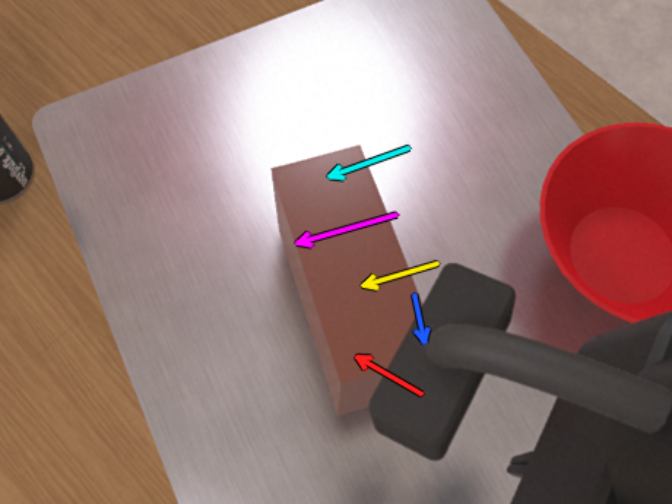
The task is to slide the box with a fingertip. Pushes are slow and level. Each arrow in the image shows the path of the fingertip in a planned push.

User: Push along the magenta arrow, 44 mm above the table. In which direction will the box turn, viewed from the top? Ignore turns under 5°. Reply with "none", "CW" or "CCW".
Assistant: CCW
